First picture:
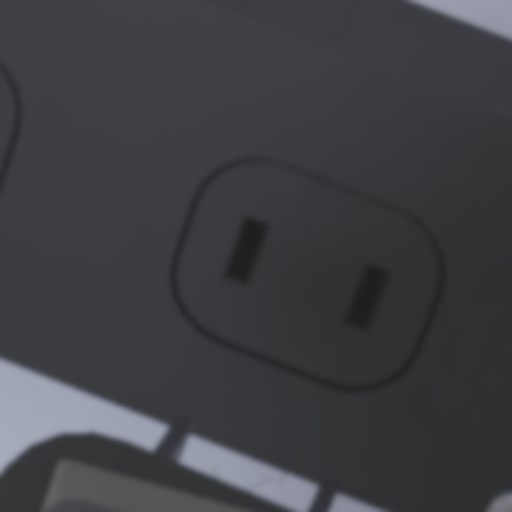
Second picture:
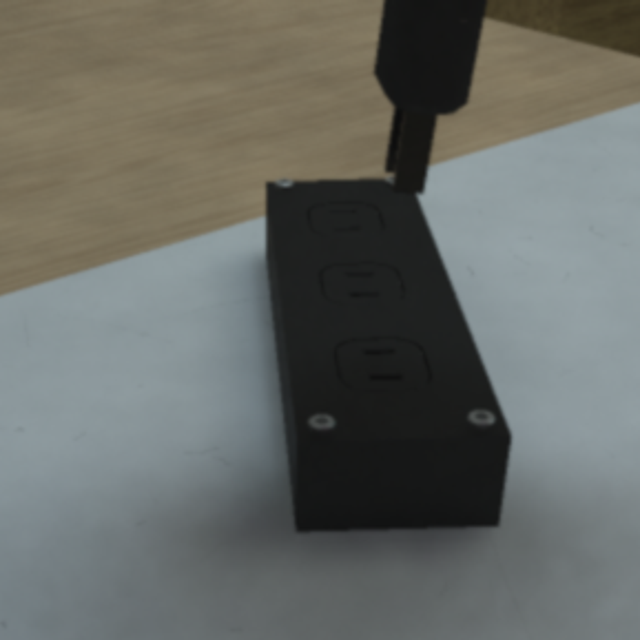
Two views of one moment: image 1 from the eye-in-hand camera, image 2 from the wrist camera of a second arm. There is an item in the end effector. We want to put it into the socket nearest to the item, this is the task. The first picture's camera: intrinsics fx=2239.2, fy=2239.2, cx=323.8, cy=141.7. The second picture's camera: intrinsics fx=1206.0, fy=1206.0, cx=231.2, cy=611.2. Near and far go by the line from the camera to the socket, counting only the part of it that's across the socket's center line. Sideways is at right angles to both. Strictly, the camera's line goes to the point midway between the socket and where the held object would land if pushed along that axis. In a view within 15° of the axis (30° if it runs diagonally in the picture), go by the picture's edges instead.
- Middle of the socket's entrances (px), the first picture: (306, 276)
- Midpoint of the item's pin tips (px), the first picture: (247, 480)
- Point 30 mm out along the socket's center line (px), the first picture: (240, 414)
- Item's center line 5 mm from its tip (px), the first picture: (233, 504)
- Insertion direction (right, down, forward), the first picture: [0.18, -0.34, 0.92]
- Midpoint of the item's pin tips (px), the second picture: (403, 182)
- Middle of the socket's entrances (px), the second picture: (382, 363)
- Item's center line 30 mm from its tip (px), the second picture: (429, 23)
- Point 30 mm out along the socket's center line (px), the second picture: (390, 235)
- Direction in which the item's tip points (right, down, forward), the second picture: [-0.08, 0.80, 0.60]
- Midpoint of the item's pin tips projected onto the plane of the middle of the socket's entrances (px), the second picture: (390, 369)
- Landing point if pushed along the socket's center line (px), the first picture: (338, 273)
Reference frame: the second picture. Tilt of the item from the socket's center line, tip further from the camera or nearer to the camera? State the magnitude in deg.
Nearer, 3 degrees
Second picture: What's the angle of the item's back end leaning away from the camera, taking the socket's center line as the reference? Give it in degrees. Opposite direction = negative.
3
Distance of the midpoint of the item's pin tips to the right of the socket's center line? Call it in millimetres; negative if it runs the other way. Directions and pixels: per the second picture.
2.0
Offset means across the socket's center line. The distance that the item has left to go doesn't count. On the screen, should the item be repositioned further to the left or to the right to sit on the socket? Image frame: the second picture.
It should be repositioned further to the left.
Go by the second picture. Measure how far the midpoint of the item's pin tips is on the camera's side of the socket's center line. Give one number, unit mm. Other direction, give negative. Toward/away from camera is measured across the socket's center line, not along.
2.6
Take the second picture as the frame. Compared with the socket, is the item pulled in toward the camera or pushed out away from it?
Pulled in
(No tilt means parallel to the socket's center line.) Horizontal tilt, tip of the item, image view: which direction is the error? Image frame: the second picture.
Left
